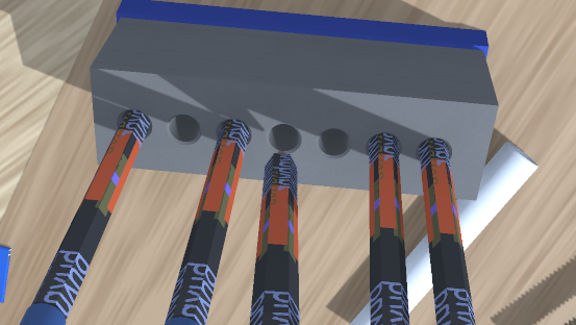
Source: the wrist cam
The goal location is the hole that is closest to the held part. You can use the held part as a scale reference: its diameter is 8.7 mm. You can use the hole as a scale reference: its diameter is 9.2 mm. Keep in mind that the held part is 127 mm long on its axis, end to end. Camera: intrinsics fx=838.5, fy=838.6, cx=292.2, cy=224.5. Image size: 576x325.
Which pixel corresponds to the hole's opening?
(283, 138)
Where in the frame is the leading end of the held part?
(281, 151)
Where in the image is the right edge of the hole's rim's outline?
(299, 141)
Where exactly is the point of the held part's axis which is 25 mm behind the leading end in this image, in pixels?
(280, 179)
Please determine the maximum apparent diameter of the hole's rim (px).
31 px
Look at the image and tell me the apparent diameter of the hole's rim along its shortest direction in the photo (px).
27 px
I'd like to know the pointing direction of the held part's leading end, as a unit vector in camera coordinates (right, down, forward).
[0.00, -0.38, 0.93]
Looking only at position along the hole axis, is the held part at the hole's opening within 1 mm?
no
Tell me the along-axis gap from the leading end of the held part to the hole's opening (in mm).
7.5 mm
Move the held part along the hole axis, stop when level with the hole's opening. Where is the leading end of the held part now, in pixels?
(283, 138)
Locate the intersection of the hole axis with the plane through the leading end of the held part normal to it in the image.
(281, 151)
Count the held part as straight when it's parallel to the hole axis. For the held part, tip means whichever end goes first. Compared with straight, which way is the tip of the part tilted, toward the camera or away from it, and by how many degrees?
Away from the camera, 14°
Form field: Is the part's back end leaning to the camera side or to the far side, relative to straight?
The back end leans 14° to the camera side.
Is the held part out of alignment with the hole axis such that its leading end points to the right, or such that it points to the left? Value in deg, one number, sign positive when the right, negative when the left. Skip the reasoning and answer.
-2
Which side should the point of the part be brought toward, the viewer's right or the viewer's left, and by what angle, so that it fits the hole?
The viewer's right, 2°
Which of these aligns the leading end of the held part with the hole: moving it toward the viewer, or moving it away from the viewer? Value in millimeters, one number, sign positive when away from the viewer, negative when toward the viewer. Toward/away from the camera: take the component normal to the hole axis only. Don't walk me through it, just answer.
0.2
